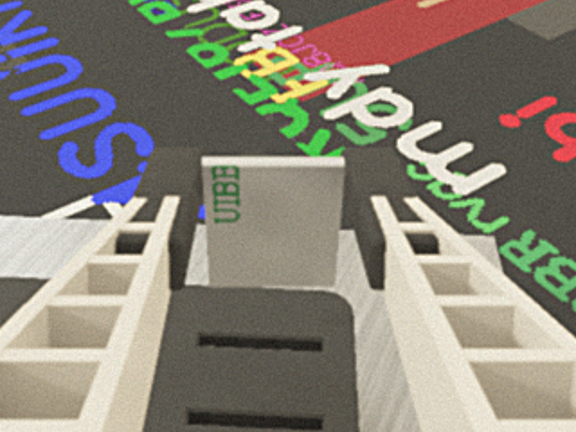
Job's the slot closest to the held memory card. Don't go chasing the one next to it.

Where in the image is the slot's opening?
(260, 341)
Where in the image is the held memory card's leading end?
(272, 283)
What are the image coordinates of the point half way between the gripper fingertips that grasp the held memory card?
(272, 166)
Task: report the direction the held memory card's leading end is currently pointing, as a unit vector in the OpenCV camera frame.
[0.00, 0.80, 0.61]
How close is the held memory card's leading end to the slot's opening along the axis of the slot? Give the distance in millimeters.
12.4 mm
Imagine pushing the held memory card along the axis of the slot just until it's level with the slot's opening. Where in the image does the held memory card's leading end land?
(271, 326)
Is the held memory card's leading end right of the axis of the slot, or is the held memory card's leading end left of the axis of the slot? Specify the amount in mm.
Right, 2.1 mm
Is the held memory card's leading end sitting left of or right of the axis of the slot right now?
Right
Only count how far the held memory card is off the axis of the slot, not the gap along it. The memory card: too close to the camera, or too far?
Too far
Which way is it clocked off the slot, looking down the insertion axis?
Counterclockwise
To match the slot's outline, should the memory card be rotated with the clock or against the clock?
with
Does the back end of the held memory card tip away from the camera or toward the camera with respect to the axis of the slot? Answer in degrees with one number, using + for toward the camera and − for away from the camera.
4
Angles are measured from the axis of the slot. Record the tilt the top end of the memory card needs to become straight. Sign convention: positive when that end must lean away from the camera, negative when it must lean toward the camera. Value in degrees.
4°
